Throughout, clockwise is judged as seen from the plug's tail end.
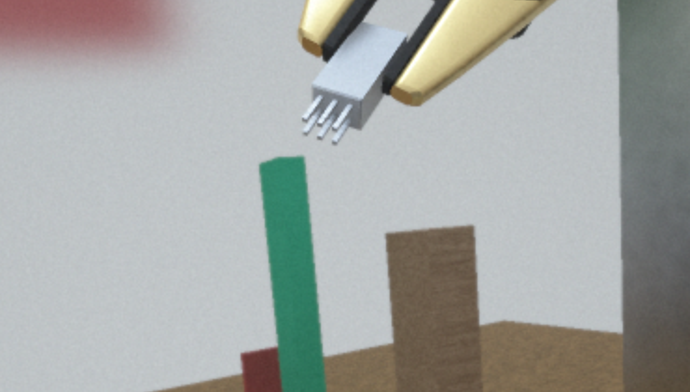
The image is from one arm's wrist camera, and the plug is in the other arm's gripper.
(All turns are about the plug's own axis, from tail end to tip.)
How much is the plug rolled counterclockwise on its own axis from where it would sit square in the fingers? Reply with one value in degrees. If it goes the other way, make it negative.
-11

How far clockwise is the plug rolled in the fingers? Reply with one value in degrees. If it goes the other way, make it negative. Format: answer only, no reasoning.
11
